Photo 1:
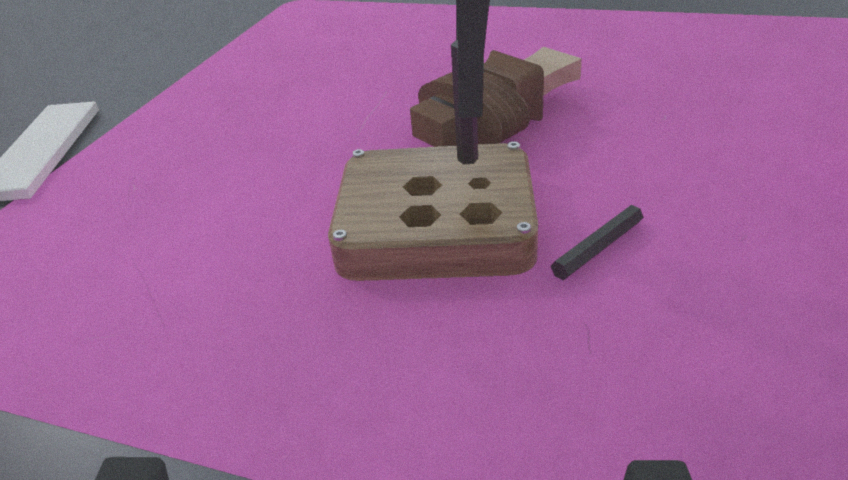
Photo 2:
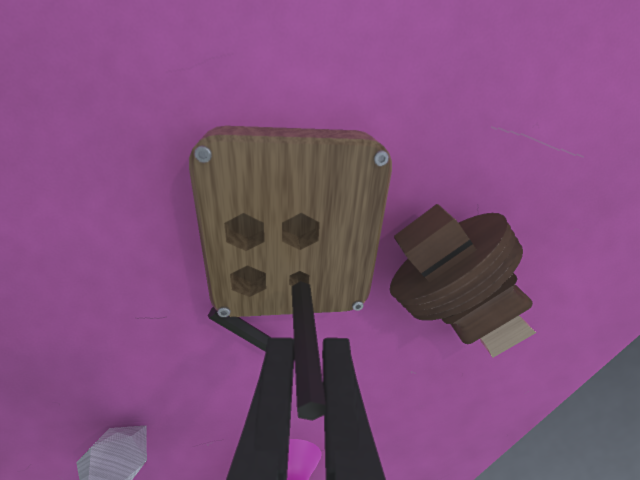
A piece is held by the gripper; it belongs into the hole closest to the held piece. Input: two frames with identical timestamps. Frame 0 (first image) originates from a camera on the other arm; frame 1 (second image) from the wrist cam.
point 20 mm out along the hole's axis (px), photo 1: (477, 137)
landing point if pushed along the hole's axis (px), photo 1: (469, 183)
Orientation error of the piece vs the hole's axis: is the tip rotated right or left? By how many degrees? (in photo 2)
right, 1°
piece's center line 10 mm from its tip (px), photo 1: (466, 136)
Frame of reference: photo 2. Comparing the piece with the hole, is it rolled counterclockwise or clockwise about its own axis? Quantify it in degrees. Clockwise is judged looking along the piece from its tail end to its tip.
counterclockwise, 5°
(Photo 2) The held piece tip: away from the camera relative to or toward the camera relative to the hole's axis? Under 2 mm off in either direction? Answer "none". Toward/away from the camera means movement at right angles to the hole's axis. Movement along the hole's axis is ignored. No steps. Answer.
toward
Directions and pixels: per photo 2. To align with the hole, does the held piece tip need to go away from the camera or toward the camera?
away
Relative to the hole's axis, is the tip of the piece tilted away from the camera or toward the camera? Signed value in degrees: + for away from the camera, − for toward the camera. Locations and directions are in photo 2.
0
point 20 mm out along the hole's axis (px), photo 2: (303, 315)
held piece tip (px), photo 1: (467, 159)
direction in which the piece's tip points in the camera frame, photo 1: [0.08, 0.78, 0.62]
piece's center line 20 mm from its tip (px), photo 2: (304, 330)
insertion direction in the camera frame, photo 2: [-0.13, -0.51, 0.85]
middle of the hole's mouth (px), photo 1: (479, 183)
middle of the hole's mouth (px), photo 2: (299, 279)
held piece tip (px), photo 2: (301, 289)
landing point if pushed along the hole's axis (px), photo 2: (299, 271)
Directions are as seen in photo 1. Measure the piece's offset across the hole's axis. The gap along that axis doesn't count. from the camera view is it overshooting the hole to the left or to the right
to the left
